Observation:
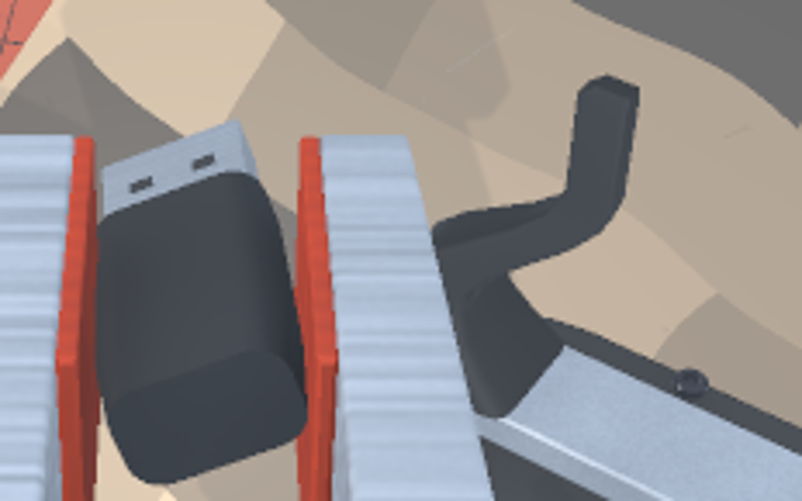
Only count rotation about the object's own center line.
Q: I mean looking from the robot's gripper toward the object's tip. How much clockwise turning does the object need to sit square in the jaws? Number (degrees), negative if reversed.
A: 21

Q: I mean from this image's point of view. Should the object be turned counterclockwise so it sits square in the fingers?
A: No
